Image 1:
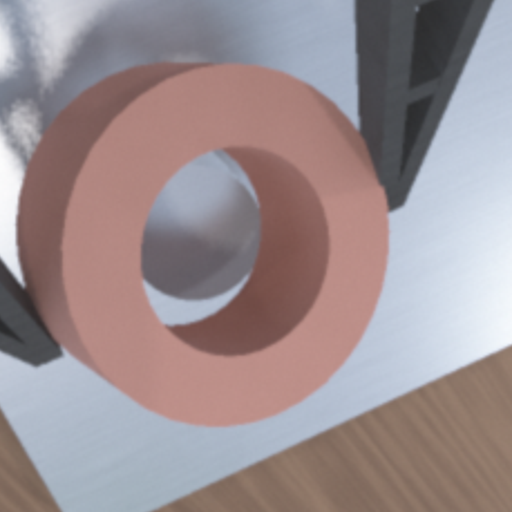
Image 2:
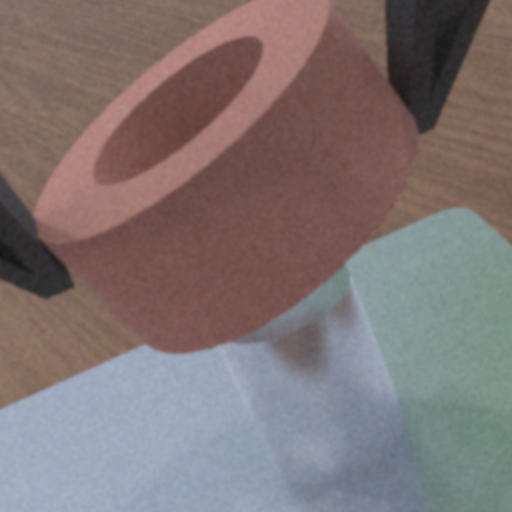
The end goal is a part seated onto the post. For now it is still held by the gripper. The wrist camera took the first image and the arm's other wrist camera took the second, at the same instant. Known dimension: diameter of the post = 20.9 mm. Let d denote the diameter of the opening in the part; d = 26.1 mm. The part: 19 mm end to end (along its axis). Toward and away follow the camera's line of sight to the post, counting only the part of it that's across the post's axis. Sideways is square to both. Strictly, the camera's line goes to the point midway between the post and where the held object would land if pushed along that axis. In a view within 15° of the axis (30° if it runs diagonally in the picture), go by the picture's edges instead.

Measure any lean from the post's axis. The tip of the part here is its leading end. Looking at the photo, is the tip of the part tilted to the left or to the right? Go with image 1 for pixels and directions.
To the left.
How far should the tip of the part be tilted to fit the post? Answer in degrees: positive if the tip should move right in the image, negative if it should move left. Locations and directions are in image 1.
+16.2°
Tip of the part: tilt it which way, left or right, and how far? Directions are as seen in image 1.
16.2° to the right
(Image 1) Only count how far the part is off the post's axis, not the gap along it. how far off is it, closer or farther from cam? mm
closer, 5.6 mm
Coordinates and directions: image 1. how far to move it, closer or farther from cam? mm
farther, 5.6 mm
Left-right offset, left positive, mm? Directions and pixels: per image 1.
2.1 mm
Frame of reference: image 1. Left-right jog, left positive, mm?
-2.1 mm
